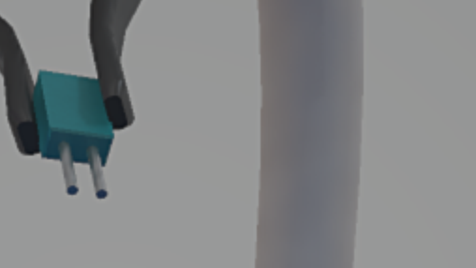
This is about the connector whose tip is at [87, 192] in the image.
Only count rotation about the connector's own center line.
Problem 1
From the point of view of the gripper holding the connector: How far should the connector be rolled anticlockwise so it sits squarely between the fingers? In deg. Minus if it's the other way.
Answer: -29
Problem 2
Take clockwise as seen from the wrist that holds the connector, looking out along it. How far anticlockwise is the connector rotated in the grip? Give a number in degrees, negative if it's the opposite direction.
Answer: 29
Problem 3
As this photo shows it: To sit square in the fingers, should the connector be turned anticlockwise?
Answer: yes
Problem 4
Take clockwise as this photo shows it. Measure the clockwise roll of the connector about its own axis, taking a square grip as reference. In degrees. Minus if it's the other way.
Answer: 29
